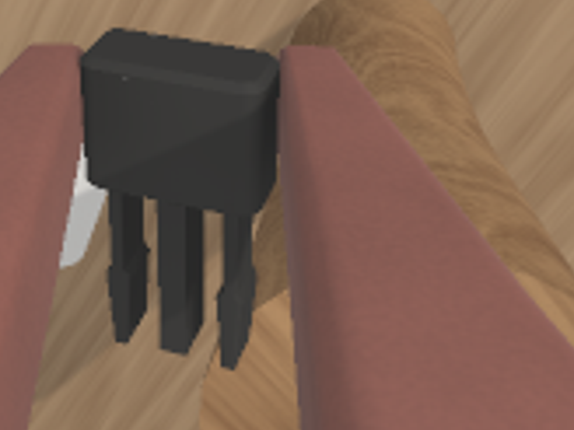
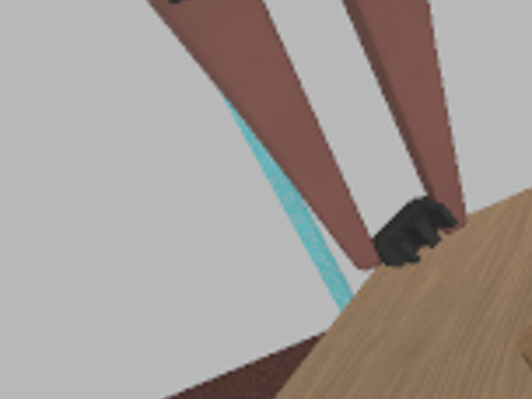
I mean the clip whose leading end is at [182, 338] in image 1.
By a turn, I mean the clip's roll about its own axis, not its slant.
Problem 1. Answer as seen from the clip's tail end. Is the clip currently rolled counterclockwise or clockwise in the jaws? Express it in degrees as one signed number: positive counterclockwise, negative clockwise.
-19
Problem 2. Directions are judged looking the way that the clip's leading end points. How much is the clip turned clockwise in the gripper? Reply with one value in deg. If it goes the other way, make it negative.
19
